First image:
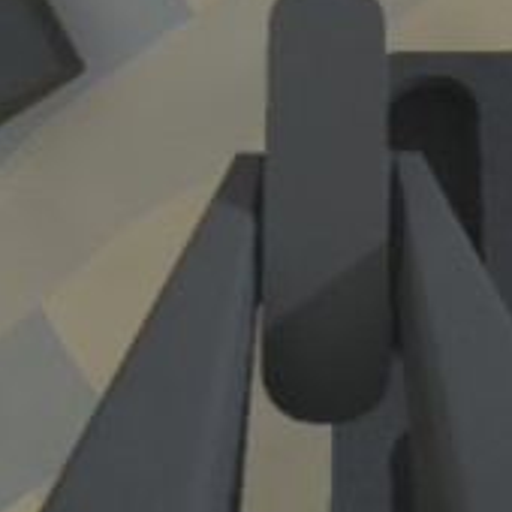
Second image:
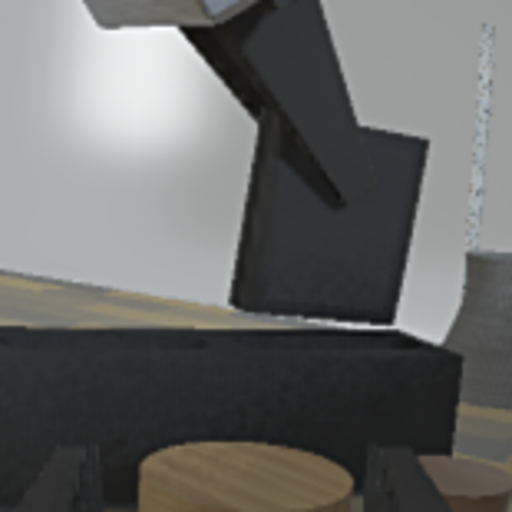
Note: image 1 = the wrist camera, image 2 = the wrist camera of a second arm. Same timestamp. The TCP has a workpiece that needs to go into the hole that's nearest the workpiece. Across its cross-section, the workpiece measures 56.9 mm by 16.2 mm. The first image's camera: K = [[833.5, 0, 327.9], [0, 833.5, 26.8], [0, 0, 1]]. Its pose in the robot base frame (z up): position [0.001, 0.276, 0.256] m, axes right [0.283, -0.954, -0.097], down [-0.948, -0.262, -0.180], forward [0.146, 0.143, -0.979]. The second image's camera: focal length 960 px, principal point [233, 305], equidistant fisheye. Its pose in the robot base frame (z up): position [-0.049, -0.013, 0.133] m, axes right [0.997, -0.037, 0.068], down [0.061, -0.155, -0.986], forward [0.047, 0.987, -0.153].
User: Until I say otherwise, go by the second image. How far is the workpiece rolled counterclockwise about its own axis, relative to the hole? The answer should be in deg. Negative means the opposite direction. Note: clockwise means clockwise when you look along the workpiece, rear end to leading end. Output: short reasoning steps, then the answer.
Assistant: Across its leading end, its midline runs from [230, 305] to [389, 321]
Matched to the hole, that would run from [230, 305] to [390, 321]
So it's rolled about 0°
Answer: 0

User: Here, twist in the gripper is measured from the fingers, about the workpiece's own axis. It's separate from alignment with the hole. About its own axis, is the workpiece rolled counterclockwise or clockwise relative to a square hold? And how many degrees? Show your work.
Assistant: Across its leading end, its midline runs from [230, 305] to [389, 321]
Square in the fingers, that would run from [230, 305] to [389, 321]
So it's rolled about 0°
Answer: 0°

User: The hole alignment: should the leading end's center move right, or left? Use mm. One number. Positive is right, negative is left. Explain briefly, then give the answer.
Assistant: Leading end at [313, 314], hole at [330, 342]
Gap along the axis ≈ 5.1 mm
Pushed straight in, it lands at [312, 329]
Its miss has a component of 19.2 px left
Scale that way ≈ 3.2 px/mm
Offset = 19.2 / 3.2 = 6.0 mm
Answer: 6.0

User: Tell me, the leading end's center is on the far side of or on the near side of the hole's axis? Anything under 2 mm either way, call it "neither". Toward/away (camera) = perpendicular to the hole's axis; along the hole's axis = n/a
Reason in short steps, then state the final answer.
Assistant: Leading end at [313, 314], hole at [330, 342]
Gap along the axis ≈ 5.1 mm
Pushed straight in, it lands at [312, 329]
Its miss has a component of 11.0 px to the far side
Scale that way ≈ 0.57 px/mm
Offset = 11.0 / 0.57 = 19.3 mm
Answer: far side

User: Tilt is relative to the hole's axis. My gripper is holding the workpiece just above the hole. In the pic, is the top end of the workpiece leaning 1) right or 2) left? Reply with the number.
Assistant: 1

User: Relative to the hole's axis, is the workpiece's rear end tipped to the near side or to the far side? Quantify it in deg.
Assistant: near side, 2°

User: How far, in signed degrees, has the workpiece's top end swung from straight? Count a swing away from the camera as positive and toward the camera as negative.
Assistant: -2°

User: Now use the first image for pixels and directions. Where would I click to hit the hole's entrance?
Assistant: [433, 222]

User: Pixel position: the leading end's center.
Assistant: [334, 209]

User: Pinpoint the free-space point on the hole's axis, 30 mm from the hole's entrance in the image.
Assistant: [438, 230]

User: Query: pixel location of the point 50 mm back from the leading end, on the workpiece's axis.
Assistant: [328, 192]

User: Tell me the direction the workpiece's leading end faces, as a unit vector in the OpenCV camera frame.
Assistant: [0.02, 0.26, 0.97]

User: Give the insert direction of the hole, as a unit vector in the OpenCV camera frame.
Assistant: [0.10, 0.18, 0.98]

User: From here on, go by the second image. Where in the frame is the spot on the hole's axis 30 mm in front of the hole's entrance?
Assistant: [338, 243]

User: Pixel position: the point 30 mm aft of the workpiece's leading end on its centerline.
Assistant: [330, 222]

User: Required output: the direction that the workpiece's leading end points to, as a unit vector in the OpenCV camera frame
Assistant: [-0.17, 0.97, 0.19]

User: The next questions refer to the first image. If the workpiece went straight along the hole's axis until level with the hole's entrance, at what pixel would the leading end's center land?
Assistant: [336, 209]

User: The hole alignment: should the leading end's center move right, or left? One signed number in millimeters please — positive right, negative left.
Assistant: 20.0

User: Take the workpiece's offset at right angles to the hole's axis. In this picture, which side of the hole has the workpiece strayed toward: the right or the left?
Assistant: It has strayed toward the left.
